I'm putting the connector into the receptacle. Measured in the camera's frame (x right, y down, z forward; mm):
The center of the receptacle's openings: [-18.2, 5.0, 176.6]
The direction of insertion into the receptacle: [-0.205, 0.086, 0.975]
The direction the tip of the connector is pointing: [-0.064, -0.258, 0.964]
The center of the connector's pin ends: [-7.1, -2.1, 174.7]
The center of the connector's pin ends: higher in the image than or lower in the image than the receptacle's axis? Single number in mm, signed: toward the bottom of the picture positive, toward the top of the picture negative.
-7

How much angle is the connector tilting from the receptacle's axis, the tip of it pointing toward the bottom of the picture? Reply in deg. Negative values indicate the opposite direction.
-20

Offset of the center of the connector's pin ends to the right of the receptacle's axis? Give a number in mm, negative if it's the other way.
10

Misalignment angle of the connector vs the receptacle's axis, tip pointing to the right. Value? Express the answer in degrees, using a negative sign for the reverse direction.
7
